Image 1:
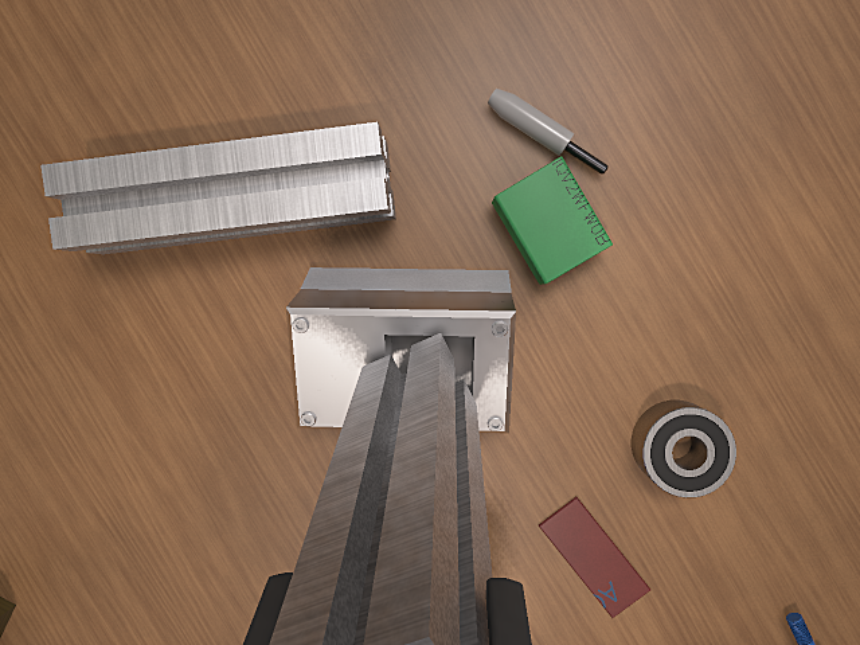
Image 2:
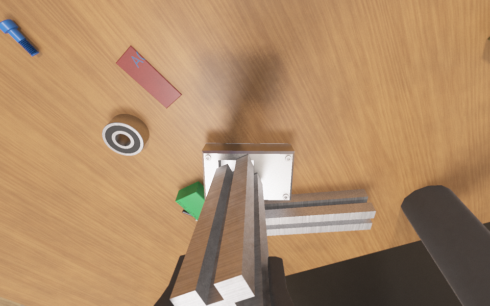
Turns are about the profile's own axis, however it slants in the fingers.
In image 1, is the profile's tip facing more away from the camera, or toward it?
away
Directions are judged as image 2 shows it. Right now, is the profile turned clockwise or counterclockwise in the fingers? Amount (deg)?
26° counterclockwise
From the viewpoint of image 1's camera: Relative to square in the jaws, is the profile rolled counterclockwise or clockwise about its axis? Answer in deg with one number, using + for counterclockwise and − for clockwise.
26
